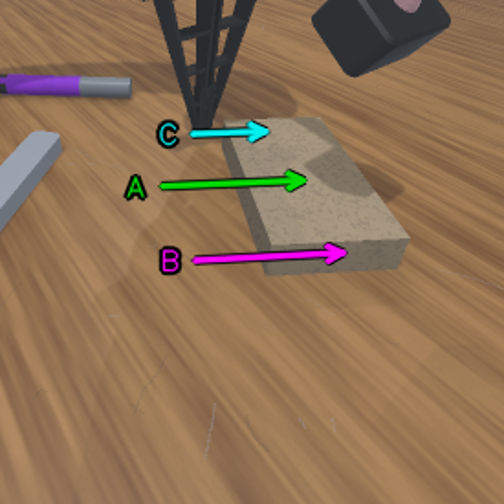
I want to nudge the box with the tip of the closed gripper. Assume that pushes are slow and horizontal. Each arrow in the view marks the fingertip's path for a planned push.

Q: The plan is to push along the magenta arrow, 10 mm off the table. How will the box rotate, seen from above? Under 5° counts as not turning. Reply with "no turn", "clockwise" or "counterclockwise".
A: counterclockwise
